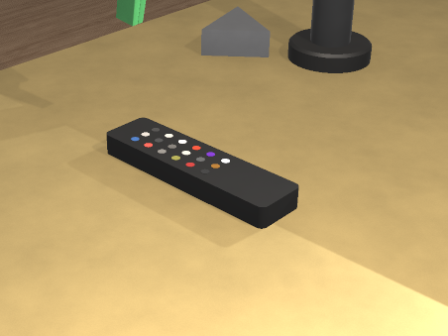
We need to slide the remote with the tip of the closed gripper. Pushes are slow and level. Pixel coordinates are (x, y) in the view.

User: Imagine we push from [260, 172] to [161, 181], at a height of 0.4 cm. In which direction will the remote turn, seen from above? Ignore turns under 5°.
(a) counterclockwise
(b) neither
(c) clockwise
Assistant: c
